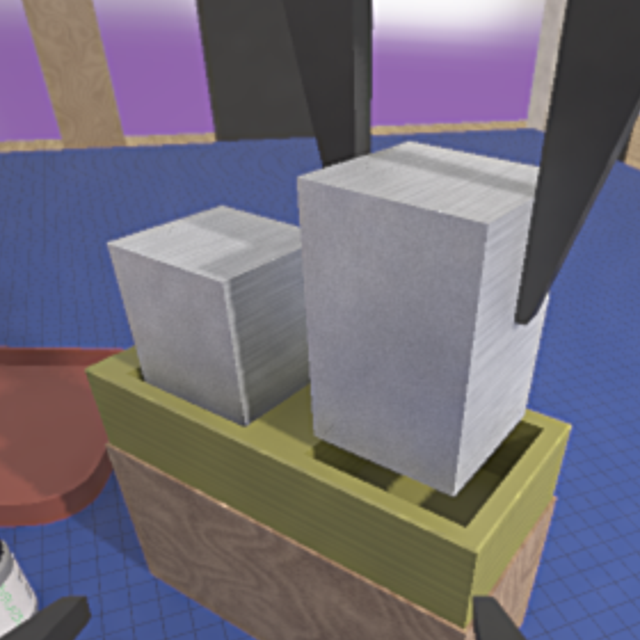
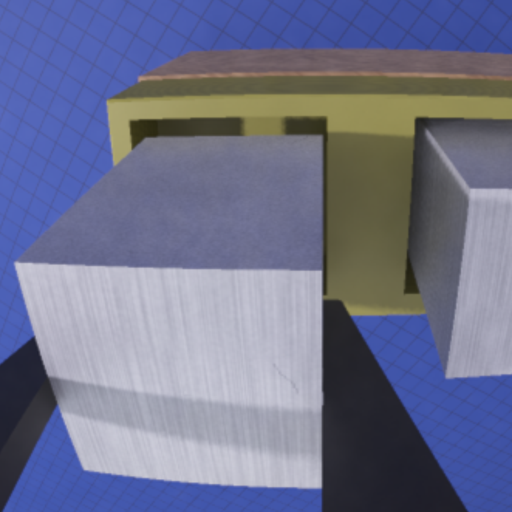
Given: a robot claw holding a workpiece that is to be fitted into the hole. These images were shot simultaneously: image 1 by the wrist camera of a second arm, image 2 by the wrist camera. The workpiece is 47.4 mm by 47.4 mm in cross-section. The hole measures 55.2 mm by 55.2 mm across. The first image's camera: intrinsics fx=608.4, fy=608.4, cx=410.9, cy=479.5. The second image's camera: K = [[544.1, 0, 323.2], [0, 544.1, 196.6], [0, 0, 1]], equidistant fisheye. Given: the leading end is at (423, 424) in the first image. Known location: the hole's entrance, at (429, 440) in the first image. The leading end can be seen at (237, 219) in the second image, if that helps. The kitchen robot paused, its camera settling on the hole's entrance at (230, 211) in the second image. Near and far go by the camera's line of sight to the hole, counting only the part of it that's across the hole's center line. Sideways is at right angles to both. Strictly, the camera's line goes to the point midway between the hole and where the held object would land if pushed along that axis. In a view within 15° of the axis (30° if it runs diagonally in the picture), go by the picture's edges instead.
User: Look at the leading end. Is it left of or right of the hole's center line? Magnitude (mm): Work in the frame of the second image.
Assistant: right, 2.4 mm

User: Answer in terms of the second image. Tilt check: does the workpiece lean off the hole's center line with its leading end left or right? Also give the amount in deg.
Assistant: 0°

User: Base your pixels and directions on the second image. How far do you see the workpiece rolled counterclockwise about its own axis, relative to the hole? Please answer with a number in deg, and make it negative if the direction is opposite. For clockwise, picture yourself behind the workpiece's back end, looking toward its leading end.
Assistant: 0
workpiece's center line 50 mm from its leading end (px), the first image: (435, 265)
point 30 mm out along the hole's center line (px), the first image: (436, 355)
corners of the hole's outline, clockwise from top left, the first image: (303, 454), (401, 376), (544, 428), (466, 528)
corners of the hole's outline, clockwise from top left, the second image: (128, 119), (327, 116), (327, 295), (151, 292)
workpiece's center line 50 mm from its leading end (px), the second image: (201, 321)
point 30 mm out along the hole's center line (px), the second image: (211, 261)
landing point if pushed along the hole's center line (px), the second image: (239, 211)
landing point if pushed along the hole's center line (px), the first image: (422, 438)
